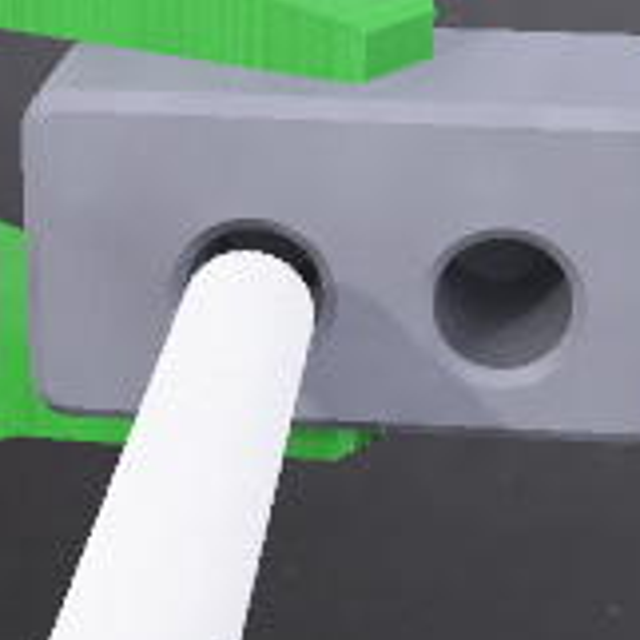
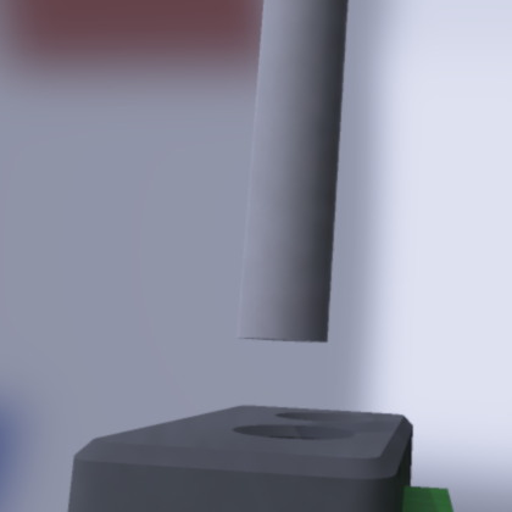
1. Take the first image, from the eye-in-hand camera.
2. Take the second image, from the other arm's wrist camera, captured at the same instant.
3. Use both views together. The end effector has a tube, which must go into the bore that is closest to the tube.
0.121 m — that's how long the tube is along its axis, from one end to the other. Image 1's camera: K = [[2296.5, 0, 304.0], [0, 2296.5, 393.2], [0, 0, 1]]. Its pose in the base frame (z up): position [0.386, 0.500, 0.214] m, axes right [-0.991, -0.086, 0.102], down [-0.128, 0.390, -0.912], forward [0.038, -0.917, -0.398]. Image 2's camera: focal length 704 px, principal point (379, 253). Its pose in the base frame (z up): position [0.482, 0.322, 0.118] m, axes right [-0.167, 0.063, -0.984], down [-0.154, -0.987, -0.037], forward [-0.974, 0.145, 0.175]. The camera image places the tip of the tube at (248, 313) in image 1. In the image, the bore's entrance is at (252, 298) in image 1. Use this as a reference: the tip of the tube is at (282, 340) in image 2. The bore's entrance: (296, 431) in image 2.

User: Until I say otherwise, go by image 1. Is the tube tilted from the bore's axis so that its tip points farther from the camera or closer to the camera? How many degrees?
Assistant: 0°
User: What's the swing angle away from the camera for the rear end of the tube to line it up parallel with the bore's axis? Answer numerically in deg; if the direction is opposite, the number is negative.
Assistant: 0
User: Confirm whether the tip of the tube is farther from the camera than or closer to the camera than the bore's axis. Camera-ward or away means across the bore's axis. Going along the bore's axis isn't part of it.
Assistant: Closer
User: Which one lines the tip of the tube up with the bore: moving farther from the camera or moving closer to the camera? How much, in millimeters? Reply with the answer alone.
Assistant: Farther, 2.7 mm
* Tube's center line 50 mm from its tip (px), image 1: (163, 588)
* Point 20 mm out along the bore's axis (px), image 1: (226, 384)
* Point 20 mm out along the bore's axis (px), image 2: (307, 263)
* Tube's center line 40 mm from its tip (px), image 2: (304, 29)
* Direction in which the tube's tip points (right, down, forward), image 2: [-0.05, 0.99, -0.15]
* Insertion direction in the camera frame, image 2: [-0.05, 0.99, -0.15]
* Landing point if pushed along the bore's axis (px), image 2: (276, 429)
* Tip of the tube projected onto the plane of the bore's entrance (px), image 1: (261, 271)
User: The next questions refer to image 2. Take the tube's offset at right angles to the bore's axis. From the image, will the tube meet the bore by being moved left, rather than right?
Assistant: No
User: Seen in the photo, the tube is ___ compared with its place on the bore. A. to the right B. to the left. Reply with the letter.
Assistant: B
